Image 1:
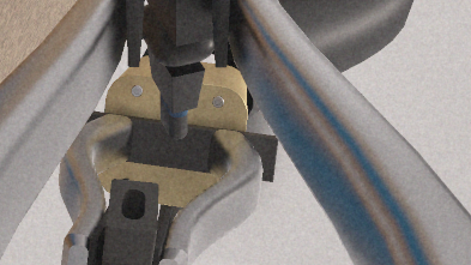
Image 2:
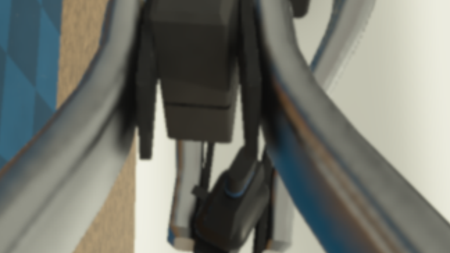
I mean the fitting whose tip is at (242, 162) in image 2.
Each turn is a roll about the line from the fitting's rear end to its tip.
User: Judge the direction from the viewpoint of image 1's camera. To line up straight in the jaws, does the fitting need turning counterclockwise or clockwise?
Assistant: Clockwise

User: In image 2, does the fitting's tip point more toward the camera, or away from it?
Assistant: Toward
